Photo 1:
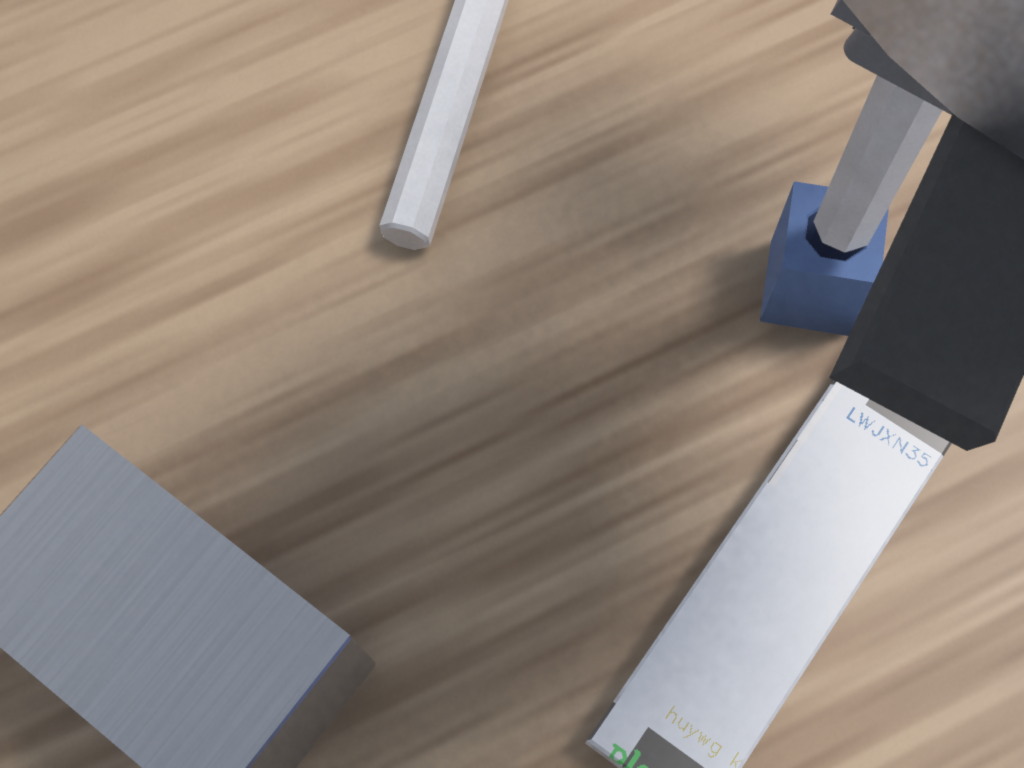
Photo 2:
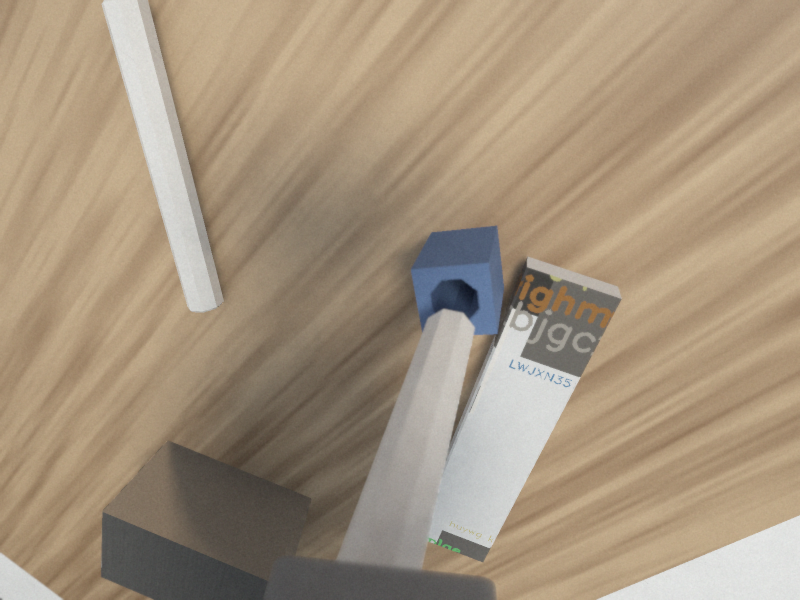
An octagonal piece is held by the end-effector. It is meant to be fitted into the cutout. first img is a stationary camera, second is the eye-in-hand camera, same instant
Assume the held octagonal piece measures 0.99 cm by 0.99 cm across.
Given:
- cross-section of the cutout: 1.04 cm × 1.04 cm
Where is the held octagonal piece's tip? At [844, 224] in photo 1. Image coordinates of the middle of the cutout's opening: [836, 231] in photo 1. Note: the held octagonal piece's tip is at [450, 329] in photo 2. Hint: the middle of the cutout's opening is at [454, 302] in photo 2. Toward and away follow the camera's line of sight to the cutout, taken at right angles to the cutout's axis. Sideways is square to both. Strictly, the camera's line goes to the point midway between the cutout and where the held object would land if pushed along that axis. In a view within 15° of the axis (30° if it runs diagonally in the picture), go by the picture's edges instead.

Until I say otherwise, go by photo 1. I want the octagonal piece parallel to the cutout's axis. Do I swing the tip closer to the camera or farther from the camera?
closer
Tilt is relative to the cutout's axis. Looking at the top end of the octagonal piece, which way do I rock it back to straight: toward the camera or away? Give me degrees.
Away from the camera, 3°
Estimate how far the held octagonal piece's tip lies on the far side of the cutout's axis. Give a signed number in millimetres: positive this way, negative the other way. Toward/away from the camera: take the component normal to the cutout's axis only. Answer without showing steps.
-2
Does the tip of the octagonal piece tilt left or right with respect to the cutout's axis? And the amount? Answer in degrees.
0°
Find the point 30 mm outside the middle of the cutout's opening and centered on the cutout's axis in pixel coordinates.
[876, 149]
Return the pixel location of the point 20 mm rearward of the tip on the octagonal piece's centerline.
[869, 174]
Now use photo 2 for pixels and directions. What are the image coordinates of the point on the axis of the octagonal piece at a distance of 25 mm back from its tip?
[428, 404]
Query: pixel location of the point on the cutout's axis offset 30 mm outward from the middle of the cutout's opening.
[430, 375]
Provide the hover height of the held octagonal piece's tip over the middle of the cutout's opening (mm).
8
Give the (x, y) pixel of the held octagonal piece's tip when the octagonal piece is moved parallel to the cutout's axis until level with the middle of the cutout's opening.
[455, 312]
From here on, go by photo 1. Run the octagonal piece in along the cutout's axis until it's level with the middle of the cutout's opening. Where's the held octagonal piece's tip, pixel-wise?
[834, 244]
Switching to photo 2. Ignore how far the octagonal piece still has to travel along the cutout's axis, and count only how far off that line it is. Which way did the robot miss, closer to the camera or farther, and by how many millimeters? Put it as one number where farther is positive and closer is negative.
+2 mm
